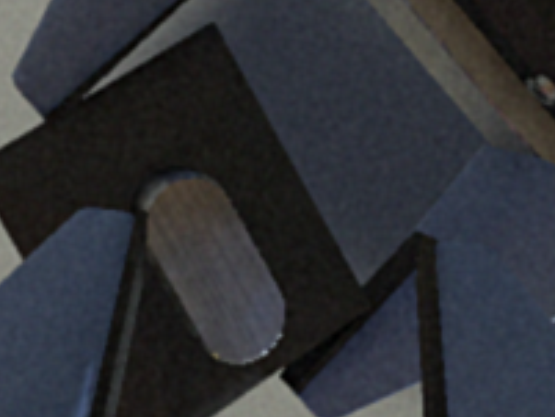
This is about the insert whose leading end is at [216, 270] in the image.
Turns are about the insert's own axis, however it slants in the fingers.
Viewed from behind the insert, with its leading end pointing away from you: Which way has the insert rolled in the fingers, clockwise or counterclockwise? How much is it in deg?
12 deg counterclockwise

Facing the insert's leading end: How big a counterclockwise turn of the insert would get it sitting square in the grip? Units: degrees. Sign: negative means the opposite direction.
12

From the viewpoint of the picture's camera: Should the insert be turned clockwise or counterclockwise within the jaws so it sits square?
counterclockwise
